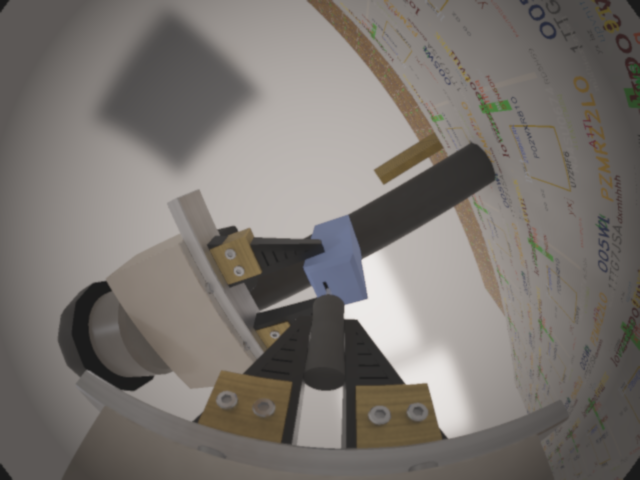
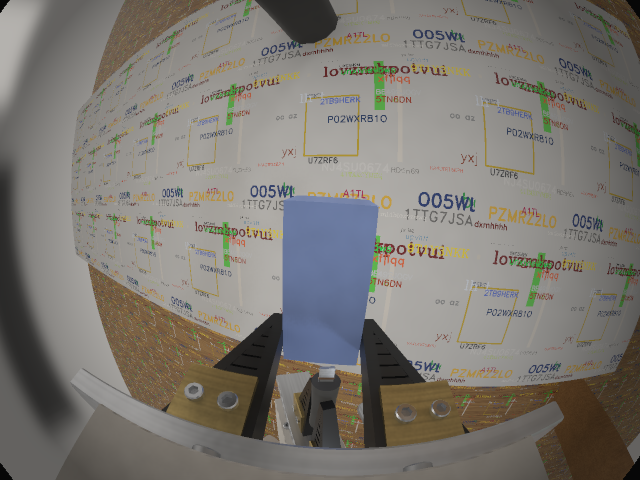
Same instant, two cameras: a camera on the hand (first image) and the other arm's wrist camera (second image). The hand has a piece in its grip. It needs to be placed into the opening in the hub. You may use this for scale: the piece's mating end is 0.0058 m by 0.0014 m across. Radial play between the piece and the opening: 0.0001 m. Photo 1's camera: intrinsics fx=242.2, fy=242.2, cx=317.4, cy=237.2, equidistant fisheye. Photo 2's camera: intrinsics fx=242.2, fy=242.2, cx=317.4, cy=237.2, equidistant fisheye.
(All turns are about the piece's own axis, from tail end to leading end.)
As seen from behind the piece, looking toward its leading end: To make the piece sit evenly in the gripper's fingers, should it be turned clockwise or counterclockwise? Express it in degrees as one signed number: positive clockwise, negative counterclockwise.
14
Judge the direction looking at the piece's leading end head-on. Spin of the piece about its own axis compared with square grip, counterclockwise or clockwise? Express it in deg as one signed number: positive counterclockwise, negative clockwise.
-14
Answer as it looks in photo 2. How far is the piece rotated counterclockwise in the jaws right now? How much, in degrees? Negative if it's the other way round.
-14
